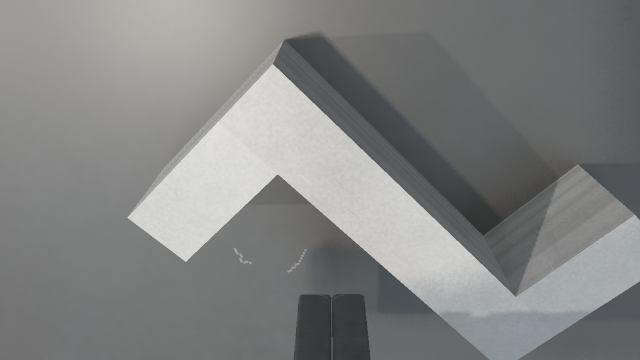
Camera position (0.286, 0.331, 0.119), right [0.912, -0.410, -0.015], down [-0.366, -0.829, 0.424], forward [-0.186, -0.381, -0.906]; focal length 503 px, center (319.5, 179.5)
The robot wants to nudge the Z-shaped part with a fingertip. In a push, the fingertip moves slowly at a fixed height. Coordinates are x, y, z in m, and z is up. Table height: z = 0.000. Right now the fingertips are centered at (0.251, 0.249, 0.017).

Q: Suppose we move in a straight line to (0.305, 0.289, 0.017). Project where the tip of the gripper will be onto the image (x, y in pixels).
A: (489, 106)

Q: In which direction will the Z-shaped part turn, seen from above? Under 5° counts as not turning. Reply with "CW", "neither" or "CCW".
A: CCW
